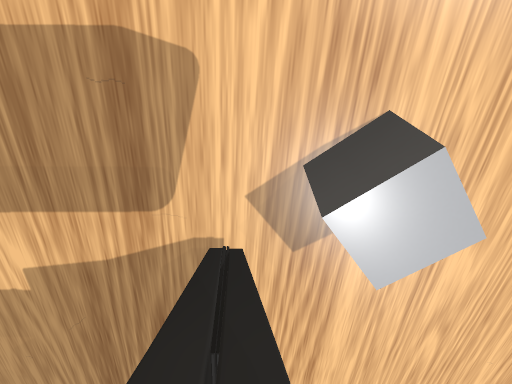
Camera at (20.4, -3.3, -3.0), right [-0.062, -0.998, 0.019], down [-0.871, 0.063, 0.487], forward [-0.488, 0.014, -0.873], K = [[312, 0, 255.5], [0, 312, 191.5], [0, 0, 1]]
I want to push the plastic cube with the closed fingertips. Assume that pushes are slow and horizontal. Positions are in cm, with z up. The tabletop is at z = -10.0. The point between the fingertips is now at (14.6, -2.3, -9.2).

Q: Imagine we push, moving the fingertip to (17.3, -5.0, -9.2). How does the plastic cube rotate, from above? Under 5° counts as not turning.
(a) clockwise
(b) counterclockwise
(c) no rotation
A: a
